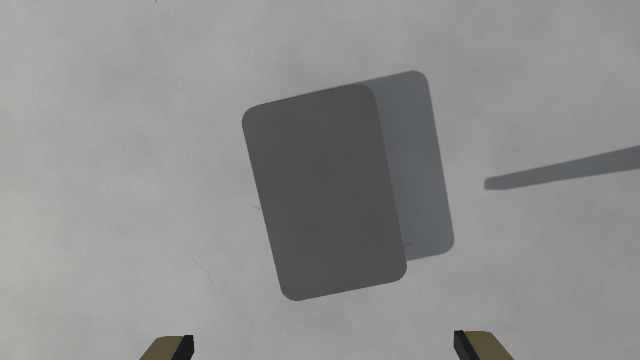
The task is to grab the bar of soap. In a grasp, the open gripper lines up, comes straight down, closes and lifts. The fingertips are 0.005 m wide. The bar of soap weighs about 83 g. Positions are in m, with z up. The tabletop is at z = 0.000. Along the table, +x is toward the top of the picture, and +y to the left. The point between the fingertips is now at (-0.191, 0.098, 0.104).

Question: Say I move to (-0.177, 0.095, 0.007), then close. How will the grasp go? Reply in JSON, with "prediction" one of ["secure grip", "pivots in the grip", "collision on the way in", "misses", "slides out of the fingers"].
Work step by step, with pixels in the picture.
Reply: Open fingertips: (254, 202) and (403, 200)
Their height above the table: 0.007 m
Way in: clear.
The fingers overlap it by 0.017 m from their tips.
Width at the pads: 0.054 m
Once gripped, the pads press on it about 10° from head-on.
Weight: about 83 g
Center of mass: (326, 190), 0.006 m horizontally from the middle of where it's gripped
The pads can hold that.
Answer: {"prediction": "secure grip"}

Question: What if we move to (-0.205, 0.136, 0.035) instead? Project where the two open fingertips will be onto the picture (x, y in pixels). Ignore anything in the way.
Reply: (142, 288) and (308, 286)

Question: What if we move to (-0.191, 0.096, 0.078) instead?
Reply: (222, 299) and (437, 295)

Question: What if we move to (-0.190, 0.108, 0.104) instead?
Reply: (157, 337) and (416, 333)
